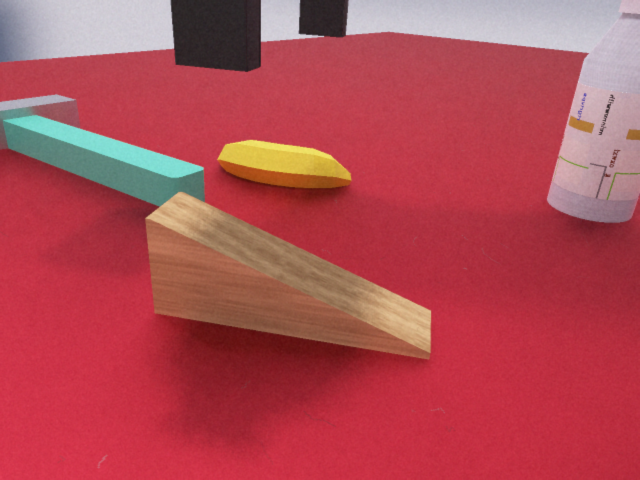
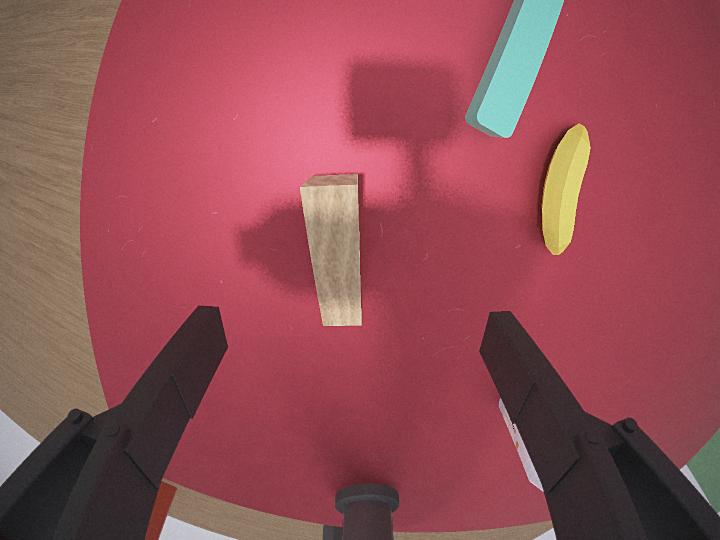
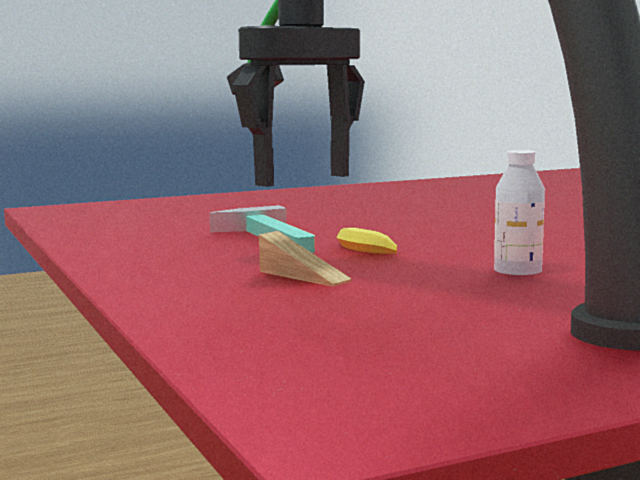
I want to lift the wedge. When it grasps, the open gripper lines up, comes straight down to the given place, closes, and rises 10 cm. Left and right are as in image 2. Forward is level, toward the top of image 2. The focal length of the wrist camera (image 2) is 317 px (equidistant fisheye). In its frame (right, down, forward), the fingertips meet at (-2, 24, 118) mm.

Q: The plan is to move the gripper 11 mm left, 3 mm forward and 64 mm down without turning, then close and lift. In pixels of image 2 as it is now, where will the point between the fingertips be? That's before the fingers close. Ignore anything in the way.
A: (334, 260)

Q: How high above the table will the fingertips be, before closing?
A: 40 mm

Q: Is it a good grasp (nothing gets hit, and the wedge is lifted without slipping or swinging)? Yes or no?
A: No

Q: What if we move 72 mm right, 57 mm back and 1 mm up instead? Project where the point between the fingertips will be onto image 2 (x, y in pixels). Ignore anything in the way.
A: (494, 418)

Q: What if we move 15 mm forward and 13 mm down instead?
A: (354, 282)

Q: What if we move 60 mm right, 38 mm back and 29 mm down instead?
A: (467, 355)

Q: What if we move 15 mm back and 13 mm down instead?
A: (354, 343)

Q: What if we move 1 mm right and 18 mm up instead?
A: (357, 366)

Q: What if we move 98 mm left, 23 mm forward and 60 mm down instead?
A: (185, 231)

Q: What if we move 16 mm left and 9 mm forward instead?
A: (309, 314)

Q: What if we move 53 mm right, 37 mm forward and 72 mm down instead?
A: (450, 199)
